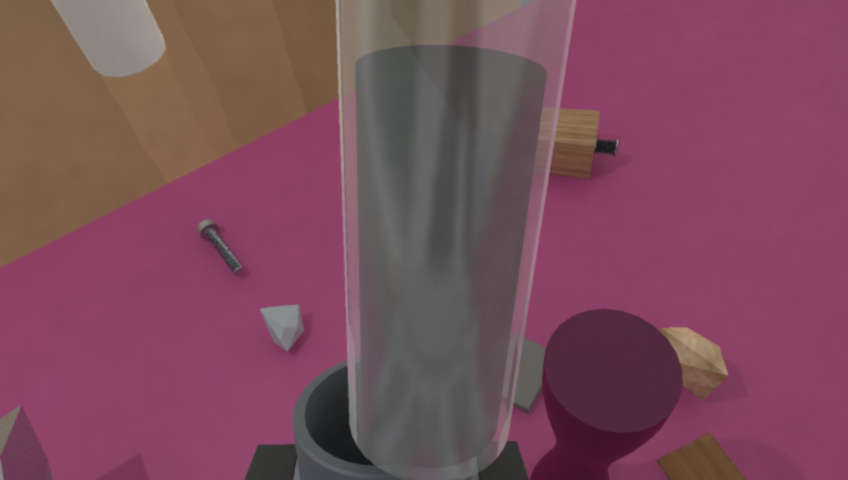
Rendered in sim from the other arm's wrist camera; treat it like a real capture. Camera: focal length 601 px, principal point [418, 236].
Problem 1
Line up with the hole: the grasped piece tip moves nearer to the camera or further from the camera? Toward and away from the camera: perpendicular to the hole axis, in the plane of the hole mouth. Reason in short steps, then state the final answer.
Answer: Leading end at [429, 420], hole at [382, 405]
Gap along the axis ≈ 3.5 mm
Pushed straight in, it lands at [429, 437]
Its miss has a component of 33.4 px nearer to the camera
Scale that way ≈ 4.46 px/mm
Offset = 33.4 / 4.46 = 7.5 mm
So: further
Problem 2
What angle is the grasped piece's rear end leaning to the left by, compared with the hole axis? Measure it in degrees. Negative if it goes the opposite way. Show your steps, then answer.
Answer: Leading end at [429, 420]
50 mm back along its center line: [448, 95]
If it were straight, that would be at [426, 86]
The difference has a component of 20.0 px to the right
At about 8.88 px/mm, that's 20.0 / 8.88 = 2.3 mm
Its rear end leans asin(2.3 / 50) = 3° that way, so its leading end points to the left
So: -3
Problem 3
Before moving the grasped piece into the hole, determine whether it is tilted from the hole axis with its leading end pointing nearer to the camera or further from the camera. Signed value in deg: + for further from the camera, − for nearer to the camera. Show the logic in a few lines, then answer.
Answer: If it were straight, the grasped piece would be seen about 47° from end-on
It's seen about 43° from end-on
Its rear end leans 47 - 43 = 4° nearer to the camera, so its leading end points further from the camera
So: +4
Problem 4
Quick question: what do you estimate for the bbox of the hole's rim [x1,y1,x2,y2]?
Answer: [304, 358, 459, 465]
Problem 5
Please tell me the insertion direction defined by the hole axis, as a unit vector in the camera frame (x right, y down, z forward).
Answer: [0.01, 0.90, 0.43]
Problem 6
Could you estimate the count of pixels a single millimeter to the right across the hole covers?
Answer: 6.1
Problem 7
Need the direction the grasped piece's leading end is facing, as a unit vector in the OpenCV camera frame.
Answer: [-0.03, 0.87, 0.50]
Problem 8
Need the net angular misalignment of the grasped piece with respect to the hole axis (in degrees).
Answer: 5
